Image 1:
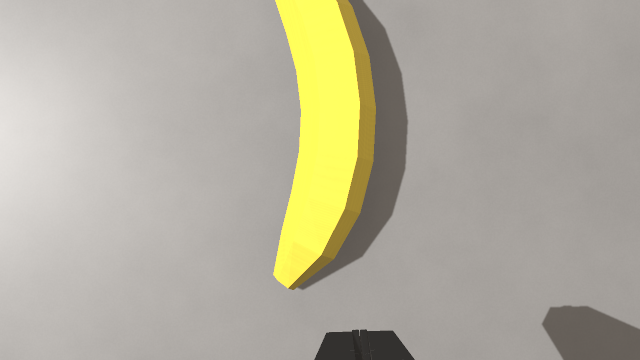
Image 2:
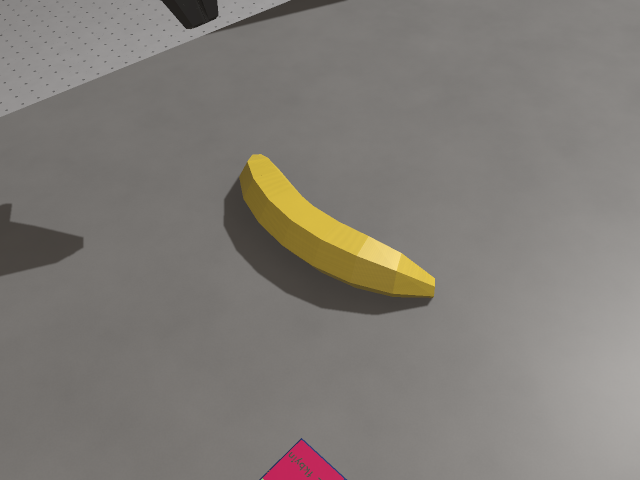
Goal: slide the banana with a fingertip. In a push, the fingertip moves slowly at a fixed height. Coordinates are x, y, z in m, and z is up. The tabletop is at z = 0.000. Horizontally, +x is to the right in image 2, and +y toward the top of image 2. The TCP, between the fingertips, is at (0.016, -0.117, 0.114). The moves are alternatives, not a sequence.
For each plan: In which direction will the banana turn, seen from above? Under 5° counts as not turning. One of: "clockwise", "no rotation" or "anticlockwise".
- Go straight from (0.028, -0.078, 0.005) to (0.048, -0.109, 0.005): no rotation
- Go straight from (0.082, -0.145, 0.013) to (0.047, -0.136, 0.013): anticlockwise
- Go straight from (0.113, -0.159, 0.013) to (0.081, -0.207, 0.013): clockwise
